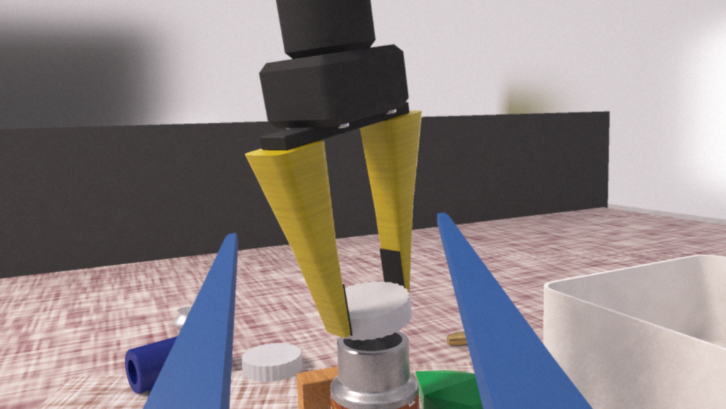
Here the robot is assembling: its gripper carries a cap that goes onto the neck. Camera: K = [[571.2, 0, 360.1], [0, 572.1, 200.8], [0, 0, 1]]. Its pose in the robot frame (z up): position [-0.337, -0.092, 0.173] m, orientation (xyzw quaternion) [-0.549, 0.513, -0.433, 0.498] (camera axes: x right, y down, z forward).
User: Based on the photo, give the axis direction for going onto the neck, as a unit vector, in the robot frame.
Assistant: [0.00, 0.00, -1.00]

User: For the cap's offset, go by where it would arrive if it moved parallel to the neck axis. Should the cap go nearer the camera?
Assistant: No

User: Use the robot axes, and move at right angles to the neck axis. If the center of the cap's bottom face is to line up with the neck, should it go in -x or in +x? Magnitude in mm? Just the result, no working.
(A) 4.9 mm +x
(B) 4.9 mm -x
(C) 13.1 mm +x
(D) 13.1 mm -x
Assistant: A

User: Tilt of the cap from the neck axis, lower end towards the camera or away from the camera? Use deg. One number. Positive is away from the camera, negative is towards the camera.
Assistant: +8

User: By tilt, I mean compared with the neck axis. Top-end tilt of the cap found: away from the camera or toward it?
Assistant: The top end is tilted 8° toward the camera.

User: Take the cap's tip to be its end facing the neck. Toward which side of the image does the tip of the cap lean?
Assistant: Right

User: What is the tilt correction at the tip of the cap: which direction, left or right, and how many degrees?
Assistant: Left, 6°

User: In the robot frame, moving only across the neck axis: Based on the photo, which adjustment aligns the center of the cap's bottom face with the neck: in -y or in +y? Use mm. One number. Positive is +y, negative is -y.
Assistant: -0.5

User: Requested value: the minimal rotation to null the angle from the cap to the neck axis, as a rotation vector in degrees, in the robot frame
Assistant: [5, 8, 0]
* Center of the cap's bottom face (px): (370, 318)
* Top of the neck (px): (372, 339)
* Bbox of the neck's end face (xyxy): [338, 327, 407, 353]
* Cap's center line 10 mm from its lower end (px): (367, 301)
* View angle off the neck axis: 69 degrees
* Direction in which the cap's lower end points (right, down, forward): [0.14, 0.96, 0.26]
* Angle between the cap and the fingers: 0 degrees
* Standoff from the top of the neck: 13.0 mm
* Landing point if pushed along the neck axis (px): (371, 343)
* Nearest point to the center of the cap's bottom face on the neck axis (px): (371, 315)
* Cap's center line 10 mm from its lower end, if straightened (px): (369, 300)
